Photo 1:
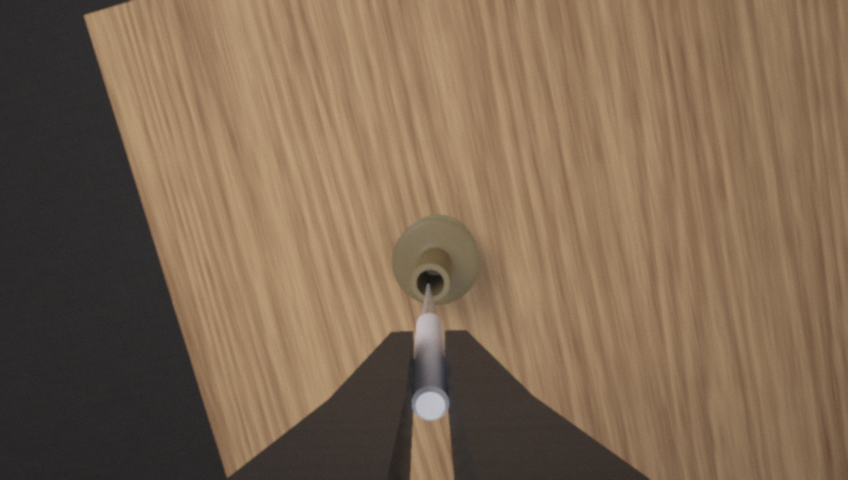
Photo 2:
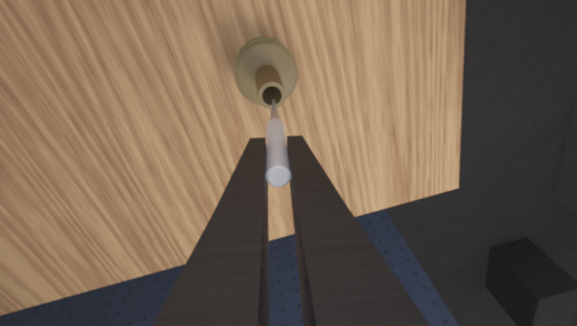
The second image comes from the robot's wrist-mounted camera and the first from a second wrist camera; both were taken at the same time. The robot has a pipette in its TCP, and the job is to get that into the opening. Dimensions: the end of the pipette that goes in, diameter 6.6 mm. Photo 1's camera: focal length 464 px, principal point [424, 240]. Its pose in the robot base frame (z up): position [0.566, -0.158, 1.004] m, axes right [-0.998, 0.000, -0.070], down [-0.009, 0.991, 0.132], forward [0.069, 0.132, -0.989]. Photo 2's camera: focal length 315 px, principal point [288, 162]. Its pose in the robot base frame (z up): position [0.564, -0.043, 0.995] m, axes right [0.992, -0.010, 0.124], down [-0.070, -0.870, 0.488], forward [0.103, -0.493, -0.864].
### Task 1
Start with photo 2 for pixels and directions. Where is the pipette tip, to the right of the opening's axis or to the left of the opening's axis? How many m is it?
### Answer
right, 0.0003 m
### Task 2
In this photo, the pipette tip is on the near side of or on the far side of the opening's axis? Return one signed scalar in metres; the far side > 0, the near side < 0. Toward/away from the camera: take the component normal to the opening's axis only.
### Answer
0.0007
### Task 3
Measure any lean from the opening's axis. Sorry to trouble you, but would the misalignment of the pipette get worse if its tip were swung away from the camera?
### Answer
Yes
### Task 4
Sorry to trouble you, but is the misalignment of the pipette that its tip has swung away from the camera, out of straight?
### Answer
Yes
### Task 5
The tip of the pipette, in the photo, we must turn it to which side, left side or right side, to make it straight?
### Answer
left
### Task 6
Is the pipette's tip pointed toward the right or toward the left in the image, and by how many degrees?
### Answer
Toward the right, 3°
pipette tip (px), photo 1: [428, 285]
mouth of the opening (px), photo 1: [430, 283]
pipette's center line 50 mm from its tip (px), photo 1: [429, 324]
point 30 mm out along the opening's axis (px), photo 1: [426, 299]
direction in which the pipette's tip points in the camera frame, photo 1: [0.01, -0.18, 0.98]
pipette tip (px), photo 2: [273, 99]
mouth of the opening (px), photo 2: [272, 95]
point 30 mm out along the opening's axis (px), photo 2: [276, 111]
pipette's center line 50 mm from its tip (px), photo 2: [275, 126]
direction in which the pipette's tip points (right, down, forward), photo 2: [-0.06, -0.45, 0.89]
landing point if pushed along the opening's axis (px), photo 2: [272, 96]
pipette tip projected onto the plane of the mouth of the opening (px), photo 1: [429, 281]
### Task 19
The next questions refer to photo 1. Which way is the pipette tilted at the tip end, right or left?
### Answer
Left
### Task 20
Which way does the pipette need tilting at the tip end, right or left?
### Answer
Right
